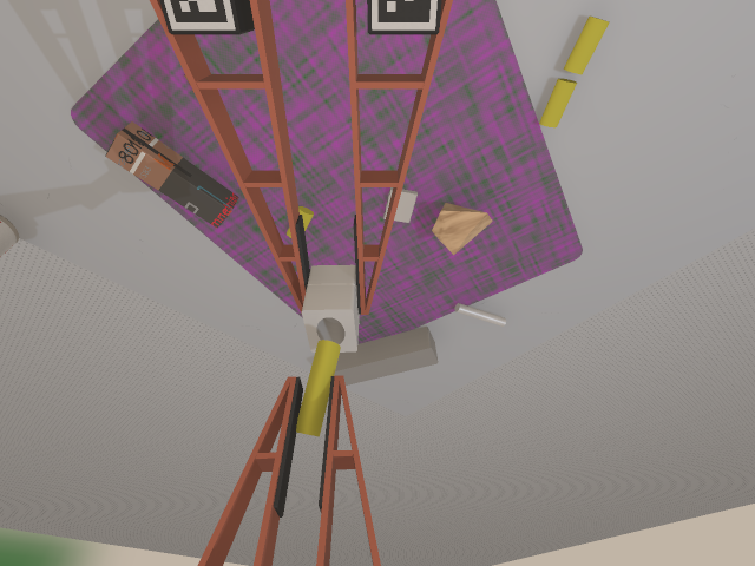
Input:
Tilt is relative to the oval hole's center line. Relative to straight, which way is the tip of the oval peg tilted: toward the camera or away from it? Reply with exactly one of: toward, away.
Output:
toward
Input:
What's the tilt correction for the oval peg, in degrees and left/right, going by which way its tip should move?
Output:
6.8° left
